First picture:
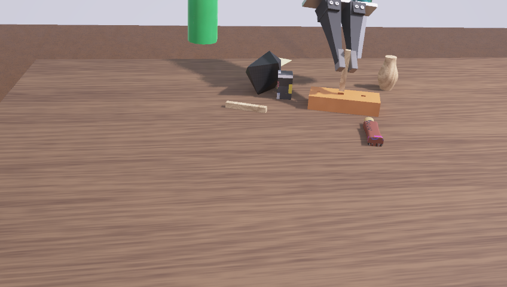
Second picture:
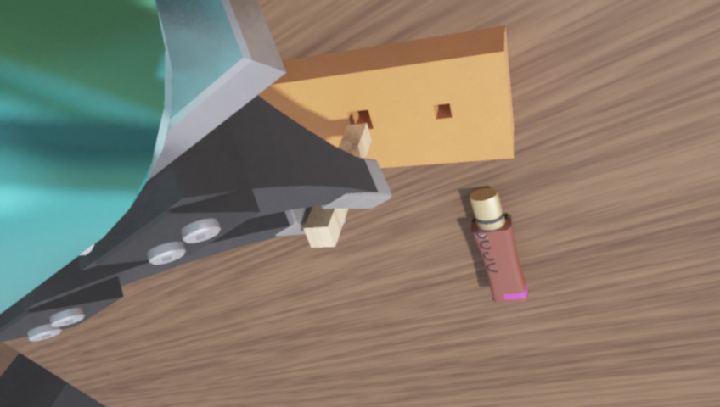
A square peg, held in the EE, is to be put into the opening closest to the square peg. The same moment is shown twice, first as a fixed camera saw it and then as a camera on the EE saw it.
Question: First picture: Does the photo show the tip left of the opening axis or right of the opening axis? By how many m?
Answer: Right, 0.0004 m

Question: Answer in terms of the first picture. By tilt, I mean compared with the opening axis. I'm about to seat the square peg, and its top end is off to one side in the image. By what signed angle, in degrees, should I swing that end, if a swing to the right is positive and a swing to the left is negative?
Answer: -2°

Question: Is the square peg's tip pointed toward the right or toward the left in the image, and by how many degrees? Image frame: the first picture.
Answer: Toward the left, 2°

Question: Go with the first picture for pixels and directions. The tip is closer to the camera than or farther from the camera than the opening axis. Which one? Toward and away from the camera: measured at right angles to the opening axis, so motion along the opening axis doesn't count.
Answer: Closer

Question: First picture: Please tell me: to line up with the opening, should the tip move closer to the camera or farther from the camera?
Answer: Farther

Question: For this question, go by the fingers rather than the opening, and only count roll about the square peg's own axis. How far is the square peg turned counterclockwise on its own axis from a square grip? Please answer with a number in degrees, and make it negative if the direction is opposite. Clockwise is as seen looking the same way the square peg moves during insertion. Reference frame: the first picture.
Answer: -25

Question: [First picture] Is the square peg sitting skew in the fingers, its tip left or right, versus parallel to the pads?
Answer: Right

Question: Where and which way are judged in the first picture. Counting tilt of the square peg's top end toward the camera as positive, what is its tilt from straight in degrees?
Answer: -3°
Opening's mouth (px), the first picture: x=340, y=93
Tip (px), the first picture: x=341, y=90
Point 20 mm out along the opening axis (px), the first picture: x=342, y=79
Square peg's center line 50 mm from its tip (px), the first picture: x=347, y=52
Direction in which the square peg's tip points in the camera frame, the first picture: [-0.08, 0.91, 0.40]
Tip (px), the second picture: x=359, y=133
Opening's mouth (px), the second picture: x=360, y=120
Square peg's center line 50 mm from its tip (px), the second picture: x=322, y=228
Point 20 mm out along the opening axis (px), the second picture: x=346, y=154
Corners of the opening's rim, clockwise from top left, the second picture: x=346, y=112, x=368, y=109, x=373, y=128, x=352, y=131
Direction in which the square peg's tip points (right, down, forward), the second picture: [0.20, -0.63, 0.75]
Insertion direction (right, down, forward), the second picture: [0.22, -0.67, 0.71]
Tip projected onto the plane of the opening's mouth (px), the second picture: x=362, y=124
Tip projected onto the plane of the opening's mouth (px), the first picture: x=341, y=94
